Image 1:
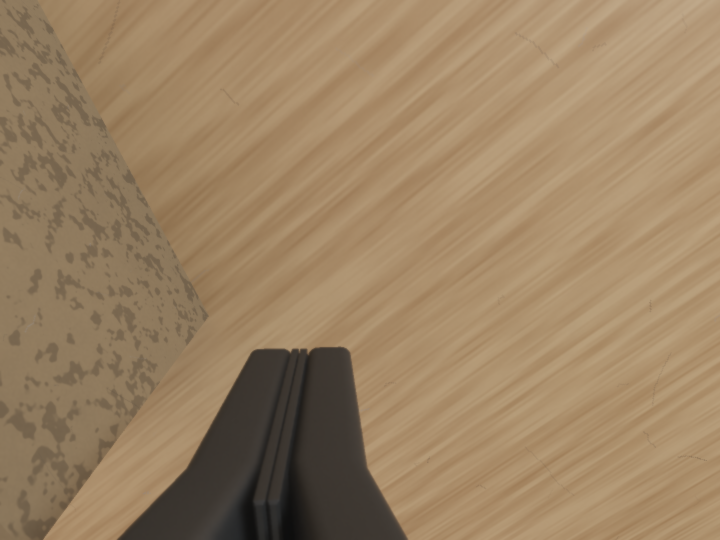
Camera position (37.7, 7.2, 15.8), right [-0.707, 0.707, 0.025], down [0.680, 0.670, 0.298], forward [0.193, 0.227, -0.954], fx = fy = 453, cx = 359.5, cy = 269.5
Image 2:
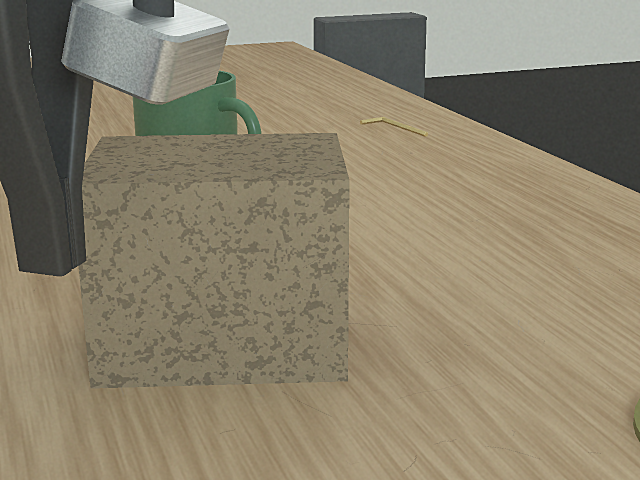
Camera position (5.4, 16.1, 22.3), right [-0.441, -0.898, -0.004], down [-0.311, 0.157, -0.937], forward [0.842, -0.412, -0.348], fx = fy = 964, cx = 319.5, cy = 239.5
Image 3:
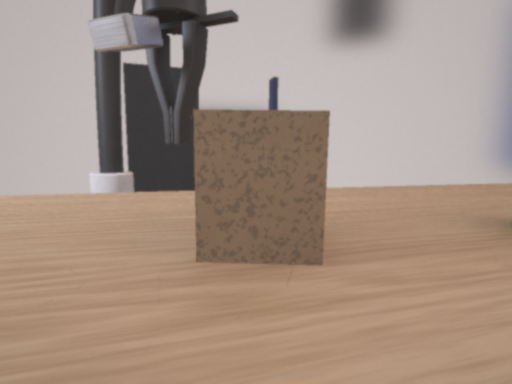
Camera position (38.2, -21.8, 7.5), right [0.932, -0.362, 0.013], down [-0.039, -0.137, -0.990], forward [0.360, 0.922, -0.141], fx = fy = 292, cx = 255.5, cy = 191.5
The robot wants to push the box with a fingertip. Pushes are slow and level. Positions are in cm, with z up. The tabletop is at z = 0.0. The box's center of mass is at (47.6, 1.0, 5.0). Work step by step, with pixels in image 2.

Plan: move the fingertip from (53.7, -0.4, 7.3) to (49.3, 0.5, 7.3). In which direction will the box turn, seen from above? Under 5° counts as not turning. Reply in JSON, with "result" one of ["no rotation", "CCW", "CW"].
Center of mass: (220, 253)
Path: (202, 173) to (215, 198)
Looking along the push, its line passes 0.1 cm left of the center of mass.
That leaves almost no lever to turn it.
Answer: {"result": "no rotation"}
